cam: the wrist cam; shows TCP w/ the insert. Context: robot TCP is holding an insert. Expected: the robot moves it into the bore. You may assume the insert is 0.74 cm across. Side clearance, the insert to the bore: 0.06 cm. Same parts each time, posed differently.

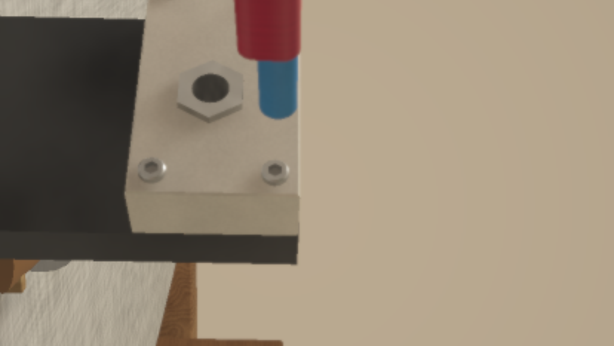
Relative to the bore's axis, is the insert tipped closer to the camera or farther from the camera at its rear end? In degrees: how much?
1° farther
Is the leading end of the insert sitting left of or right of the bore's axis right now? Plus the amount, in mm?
14.1 mm right
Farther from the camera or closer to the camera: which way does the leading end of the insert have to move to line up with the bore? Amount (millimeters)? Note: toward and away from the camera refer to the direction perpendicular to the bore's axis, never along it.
26.3 mm farther
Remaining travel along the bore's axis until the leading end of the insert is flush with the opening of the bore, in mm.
26.0 mm

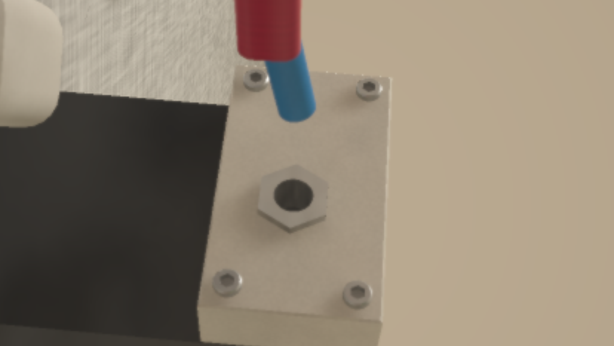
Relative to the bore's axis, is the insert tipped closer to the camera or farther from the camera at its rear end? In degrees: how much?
3° farther
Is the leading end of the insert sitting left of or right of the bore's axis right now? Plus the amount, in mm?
0.2 mm left
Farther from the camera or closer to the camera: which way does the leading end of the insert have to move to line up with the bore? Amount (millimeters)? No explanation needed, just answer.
0.3 mm farther
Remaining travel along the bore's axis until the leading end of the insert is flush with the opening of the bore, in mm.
29.8 mm

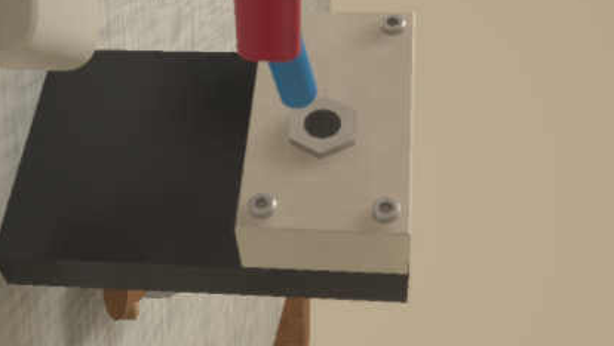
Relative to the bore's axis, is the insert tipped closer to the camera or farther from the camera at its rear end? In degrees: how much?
6° closer
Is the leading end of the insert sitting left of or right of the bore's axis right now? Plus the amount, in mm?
4.5 mm left
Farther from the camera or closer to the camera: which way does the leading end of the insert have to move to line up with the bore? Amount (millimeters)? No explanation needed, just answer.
16.6 mm farther
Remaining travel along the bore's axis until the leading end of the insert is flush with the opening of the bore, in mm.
30.3 mm

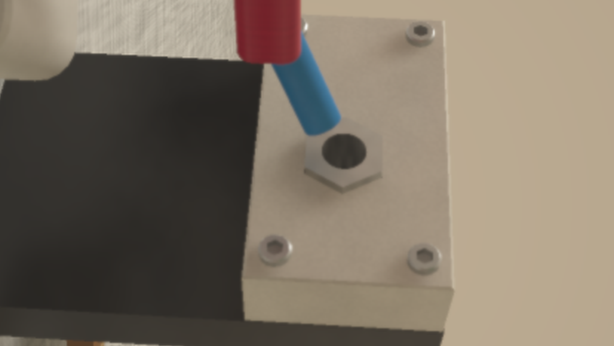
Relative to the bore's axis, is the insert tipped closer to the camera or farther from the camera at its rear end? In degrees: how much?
21° farther
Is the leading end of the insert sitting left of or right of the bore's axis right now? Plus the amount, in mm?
4.4 mm left
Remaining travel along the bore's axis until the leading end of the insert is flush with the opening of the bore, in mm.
7.8 mm

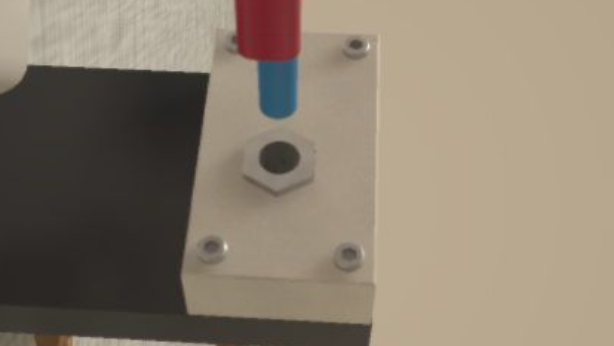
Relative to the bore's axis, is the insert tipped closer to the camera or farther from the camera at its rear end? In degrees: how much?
0°
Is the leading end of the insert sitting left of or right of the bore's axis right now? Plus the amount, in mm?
0.0 mm
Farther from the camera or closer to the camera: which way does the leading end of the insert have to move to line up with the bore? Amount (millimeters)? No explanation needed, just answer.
0.0 mm
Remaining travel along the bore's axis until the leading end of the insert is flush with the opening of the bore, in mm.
17.0 mm

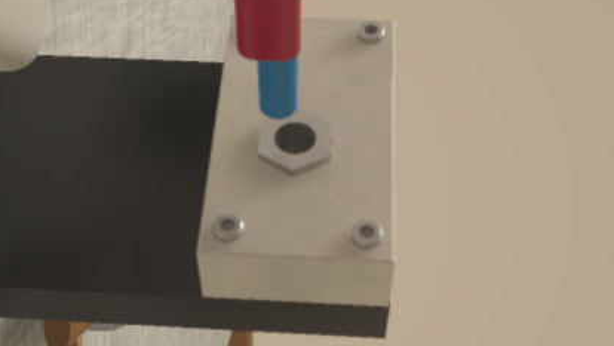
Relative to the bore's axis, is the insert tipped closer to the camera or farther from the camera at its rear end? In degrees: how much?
2° closer
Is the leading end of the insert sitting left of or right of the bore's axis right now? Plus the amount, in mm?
3.3 mm left
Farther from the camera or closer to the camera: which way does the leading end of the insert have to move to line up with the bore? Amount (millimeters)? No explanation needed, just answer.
2.7 mm farther
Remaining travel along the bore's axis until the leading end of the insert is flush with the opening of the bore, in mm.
13.2 mm

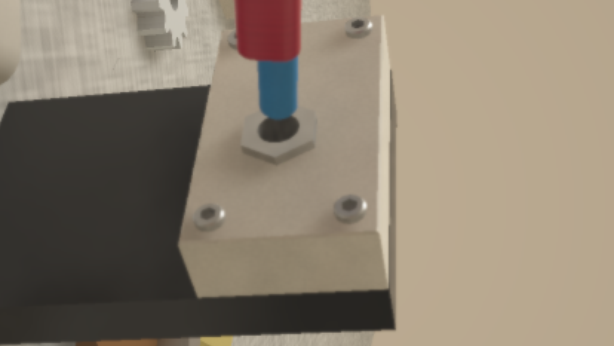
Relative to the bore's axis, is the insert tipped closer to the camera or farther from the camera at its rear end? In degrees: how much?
11° closer
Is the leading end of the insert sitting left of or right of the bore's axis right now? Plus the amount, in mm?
1.0 mm right
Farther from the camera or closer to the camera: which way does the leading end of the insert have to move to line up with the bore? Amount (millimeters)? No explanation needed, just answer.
3.5 mm farther
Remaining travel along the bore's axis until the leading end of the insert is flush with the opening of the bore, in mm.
8.9 mm
